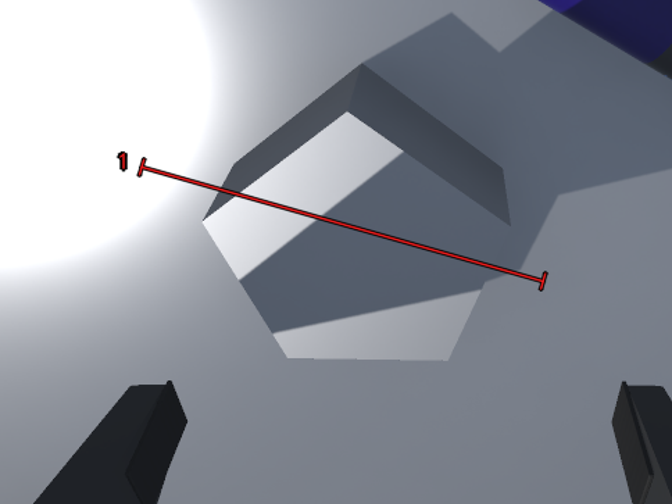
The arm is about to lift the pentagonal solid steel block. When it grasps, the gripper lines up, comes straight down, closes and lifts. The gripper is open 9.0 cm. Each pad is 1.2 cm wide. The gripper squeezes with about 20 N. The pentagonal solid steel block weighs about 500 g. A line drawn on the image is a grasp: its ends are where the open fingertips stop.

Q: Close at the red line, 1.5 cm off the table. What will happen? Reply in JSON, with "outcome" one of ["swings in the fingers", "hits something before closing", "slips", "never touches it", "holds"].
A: {"outcome": "holds"}
